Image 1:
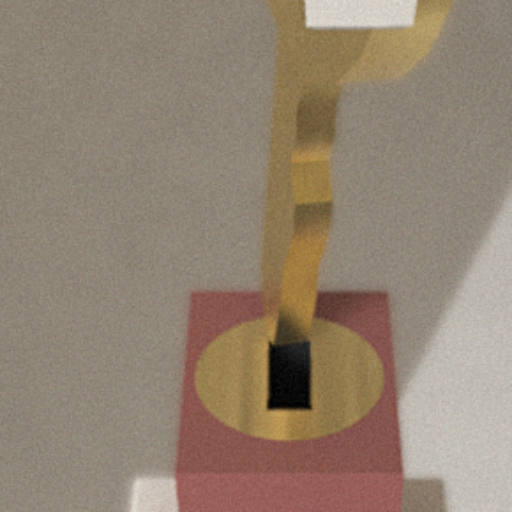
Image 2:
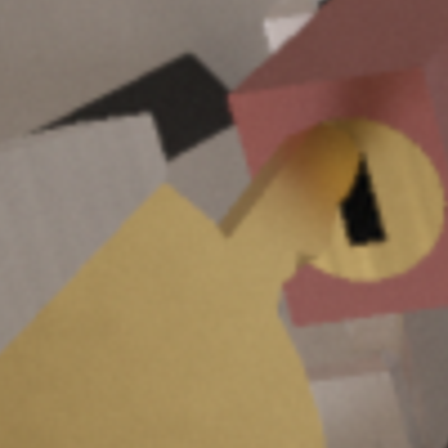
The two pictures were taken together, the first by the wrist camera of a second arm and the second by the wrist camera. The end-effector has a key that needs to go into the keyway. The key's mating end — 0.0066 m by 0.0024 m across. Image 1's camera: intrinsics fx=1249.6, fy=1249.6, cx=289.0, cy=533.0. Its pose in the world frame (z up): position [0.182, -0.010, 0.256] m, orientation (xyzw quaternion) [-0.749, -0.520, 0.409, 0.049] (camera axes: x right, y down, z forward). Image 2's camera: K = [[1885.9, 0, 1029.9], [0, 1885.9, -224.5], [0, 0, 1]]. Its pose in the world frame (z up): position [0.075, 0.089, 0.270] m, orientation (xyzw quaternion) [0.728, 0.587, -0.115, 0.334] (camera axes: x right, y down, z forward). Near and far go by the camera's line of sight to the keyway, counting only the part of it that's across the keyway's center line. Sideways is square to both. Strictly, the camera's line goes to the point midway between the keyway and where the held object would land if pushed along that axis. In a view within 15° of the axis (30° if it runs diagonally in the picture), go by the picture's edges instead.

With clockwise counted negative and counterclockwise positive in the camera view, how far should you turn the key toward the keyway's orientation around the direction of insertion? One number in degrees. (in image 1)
-16°
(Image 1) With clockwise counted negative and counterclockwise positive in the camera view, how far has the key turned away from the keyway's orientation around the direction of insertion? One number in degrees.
+16°
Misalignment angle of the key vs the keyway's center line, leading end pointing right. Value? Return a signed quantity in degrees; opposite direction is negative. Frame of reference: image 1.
-5
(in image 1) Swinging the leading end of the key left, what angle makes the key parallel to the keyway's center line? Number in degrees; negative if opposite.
-5
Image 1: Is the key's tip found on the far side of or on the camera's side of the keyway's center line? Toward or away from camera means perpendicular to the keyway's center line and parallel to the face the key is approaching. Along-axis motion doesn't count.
far side
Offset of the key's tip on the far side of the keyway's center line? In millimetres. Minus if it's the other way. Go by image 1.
+3.9
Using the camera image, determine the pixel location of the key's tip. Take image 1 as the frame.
(286,334)
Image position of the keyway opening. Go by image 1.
(289,375)
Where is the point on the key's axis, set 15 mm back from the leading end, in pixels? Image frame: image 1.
(306,136)
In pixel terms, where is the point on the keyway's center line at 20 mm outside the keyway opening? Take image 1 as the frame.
(289,95)
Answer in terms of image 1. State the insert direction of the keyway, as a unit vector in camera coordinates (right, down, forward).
[0.00, 0.67, 0.74]
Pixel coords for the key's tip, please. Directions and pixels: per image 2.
(338,151)
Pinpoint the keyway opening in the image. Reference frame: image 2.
(356,199)
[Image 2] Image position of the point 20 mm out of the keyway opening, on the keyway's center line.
(235,351)
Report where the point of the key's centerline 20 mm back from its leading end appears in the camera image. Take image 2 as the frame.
(239,291)
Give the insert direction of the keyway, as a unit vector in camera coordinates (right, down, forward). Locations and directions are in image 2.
[0.02, -0.24, 0.97]
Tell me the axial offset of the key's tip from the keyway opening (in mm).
0.3
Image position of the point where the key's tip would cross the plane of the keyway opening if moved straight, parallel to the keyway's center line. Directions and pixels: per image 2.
(340,149)
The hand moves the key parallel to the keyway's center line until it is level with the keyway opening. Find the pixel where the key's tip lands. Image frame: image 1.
(286,337)
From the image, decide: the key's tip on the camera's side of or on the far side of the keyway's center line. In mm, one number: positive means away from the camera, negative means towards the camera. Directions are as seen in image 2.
-2.4
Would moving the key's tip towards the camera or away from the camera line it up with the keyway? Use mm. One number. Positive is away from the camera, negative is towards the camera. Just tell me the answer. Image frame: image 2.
+2.4
